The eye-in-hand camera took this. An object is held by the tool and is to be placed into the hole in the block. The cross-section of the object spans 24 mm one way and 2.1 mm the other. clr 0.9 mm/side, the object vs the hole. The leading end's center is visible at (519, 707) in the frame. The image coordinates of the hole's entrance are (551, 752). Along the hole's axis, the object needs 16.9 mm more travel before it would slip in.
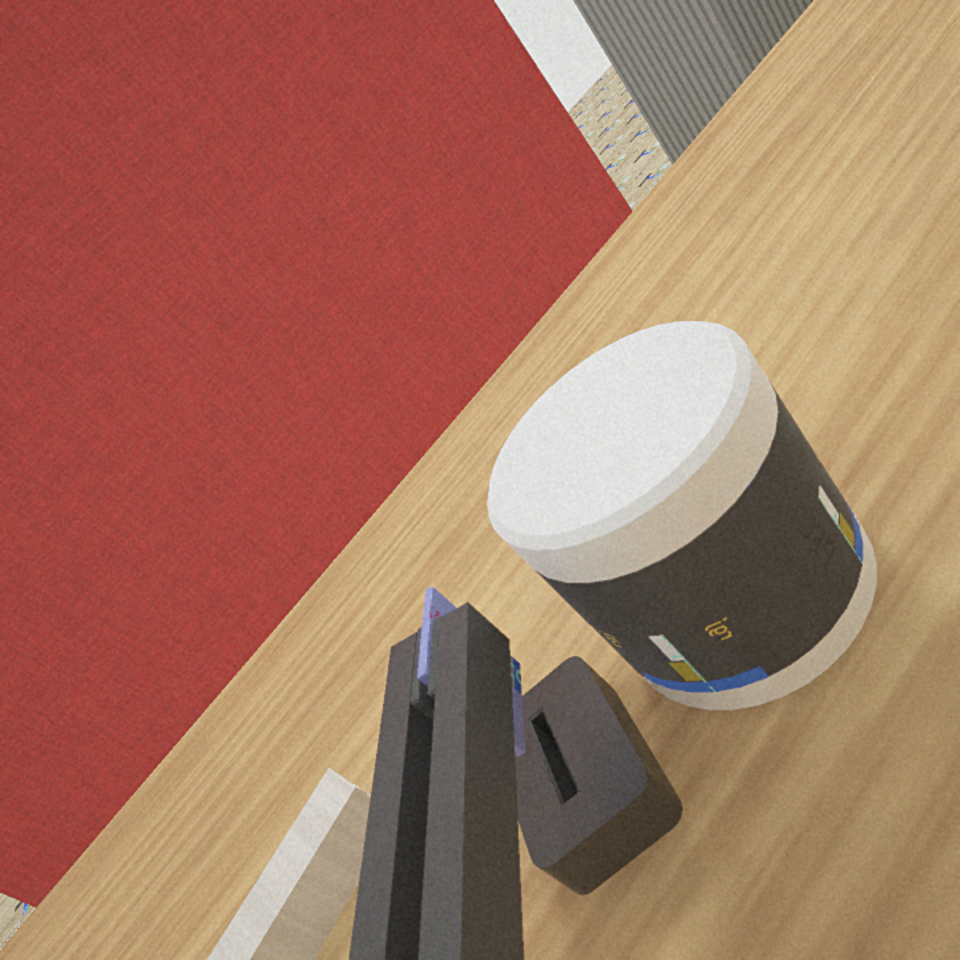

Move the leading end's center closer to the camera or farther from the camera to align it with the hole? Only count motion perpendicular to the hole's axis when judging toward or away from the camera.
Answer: Farther

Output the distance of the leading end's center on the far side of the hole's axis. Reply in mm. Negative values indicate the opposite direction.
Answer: -1.5
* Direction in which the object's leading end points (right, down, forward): [0.63, 0.64, 0.44]
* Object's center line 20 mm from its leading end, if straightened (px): (462, 660)

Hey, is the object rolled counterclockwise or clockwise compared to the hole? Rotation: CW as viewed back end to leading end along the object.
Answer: Clockwise
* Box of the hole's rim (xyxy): [529, 710, 576, 801]
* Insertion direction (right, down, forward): [0.63, 0.64, 0.44]
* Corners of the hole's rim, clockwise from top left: (529, 719), (540, 710), (576, 790), (562, 801)

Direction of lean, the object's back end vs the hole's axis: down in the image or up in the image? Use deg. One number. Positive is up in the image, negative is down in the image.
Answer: 0
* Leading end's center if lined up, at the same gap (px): (507, 717)
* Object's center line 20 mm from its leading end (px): (462, 660)
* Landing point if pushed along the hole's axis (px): (563, 744)
